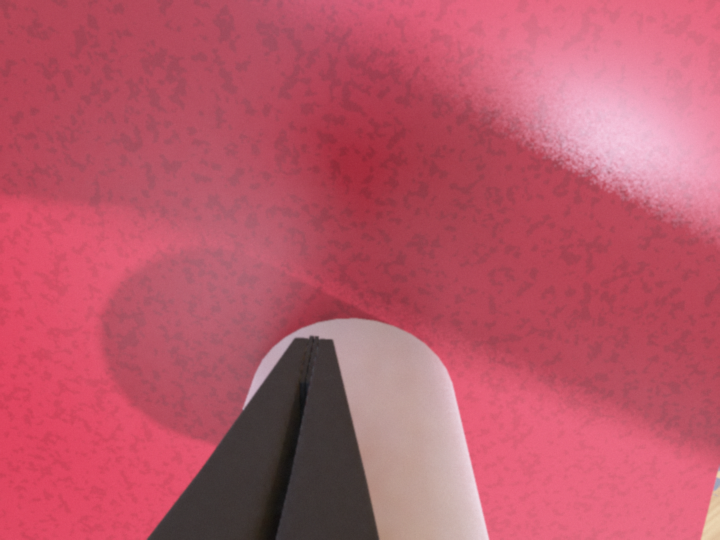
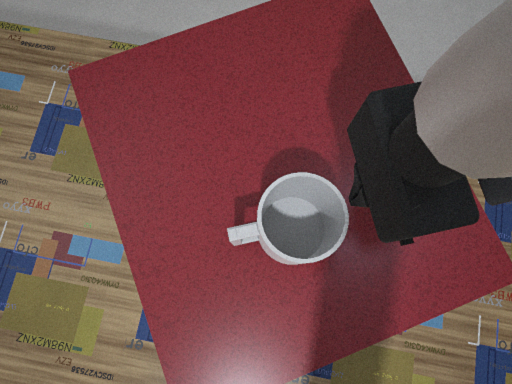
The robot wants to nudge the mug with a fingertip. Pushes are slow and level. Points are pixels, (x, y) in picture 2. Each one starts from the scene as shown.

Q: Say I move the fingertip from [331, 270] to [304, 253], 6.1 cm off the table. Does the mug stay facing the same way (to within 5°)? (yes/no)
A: no

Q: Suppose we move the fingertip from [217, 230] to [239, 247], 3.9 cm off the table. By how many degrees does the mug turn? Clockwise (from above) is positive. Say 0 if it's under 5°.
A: -19

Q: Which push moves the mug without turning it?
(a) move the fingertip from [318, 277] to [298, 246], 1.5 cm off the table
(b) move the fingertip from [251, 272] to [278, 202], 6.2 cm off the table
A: (a)
